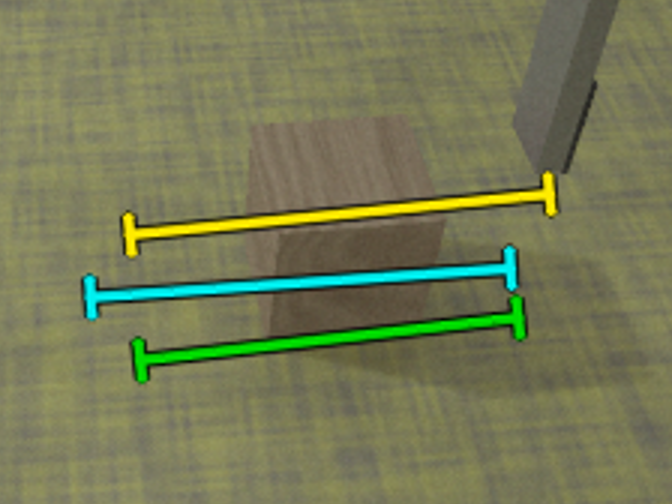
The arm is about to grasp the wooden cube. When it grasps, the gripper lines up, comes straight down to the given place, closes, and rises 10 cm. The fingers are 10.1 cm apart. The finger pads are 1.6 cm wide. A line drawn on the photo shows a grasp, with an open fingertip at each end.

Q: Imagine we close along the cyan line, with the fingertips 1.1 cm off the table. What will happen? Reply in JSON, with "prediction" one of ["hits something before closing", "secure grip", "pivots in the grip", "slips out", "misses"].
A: {"prediction": "secure grip"}
